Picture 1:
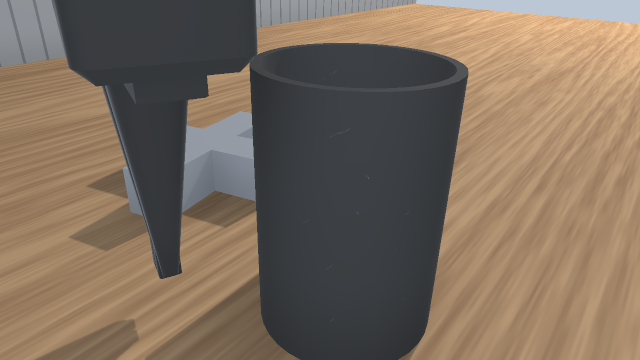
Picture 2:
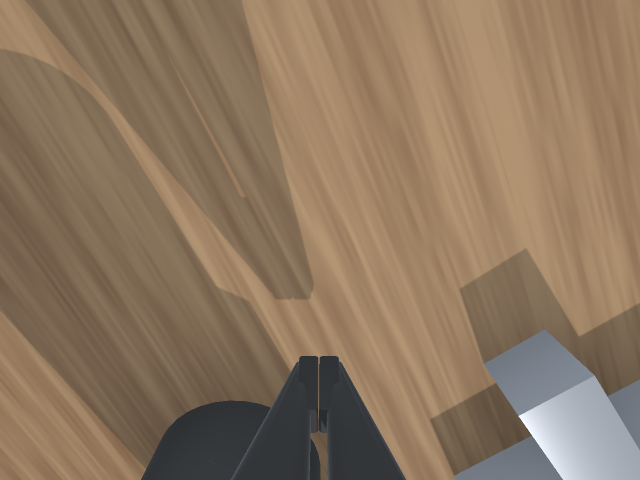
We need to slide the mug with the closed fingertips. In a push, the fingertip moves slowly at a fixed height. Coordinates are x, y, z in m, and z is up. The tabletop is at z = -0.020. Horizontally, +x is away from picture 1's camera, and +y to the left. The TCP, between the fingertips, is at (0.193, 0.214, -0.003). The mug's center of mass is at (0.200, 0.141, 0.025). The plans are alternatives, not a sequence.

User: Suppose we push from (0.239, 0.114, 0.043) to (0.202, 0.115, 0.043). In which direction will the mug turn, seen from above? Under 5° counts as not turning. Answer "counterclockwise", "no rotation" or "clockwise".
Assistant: clockwise

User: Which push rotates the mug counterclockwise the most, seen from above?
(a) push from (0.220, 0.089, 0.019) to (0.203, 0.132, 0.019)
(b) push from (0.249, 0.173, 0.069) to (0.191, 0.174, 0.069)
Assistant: (b)

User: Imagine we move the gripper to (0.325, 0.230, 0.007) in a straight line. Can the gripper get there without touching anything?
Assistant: No.
